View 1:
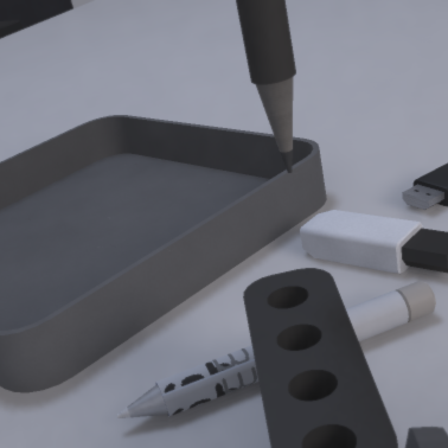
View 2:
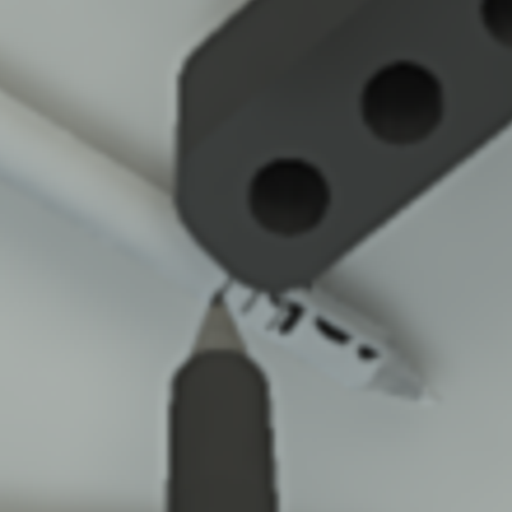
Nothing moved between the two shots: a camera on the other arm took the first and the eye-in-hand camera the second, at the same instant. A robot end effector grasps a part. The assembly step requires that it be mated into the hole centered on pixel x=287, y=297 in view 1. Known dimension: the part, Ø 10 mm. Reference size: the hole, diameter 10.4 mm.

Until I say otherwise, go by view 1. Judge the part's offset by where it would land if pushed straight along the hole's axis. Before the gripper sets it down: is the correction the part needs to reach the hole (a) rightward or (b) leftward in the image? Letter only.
b
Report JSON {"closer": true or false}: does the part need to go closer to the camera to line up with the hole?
{"closer": true}
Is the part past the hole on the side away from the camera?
Yes
